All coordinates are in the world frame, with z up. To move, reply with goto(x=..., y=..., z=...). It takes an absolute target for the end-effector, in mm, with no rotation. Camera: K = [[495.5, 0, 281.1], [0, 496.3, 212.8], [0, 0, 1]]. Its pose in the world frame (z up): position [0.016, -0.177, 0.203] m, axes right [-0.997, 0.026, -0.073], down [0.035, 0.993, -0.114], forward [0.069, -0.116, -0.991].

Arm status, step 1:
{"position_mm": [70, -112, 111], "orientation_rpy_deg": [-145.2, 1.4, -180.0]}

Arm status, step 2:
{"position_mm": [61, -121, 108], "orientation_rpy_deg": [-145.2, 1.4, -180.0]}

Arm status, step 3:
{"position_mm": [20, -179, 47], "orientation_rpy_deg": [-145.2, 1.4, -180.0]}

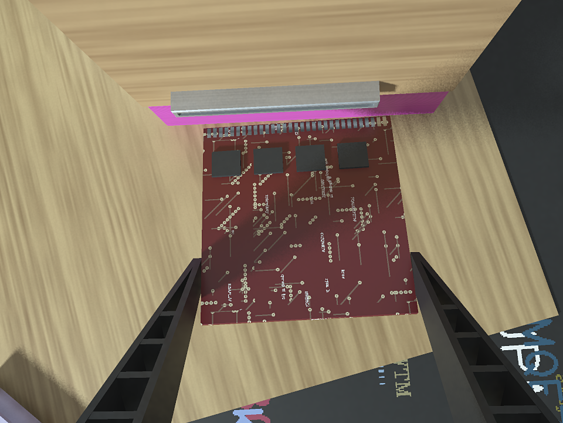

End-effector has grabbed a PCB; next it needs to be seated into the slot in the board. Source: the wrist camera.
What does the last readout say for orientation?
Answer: [-145.2, 1.4, -180.0]

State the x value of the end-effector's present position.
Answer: 20 mm

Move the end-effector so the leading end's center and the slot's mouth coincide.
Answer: goto(x=27, y=-182, z=54)

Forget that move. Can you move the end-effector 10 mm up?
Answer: goto(x=20, y=-179, z=57)
